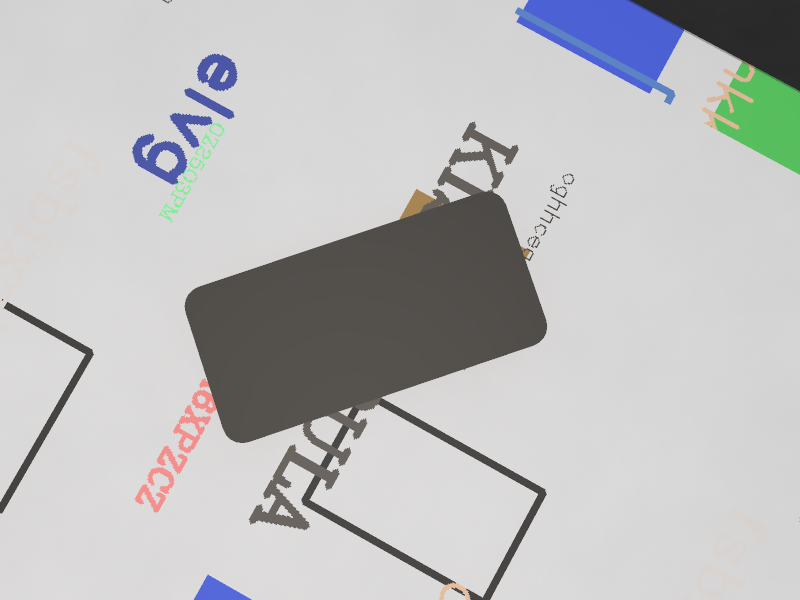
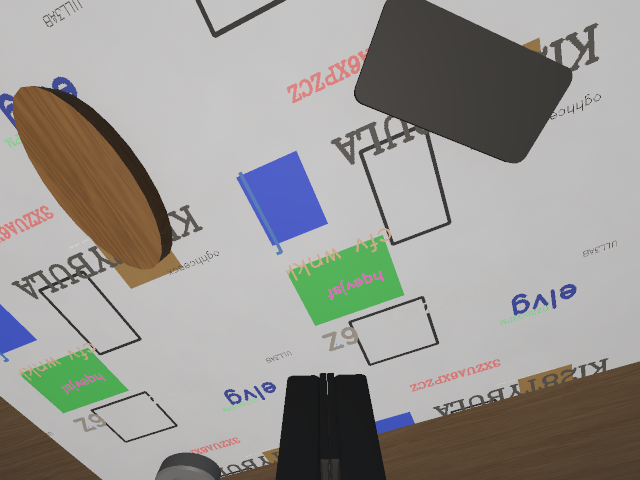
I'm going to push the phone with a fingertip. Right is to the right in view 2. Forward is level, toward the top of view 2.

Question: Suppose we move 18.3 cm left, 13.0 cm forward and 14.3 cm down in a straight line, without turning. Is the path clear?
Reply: Yes
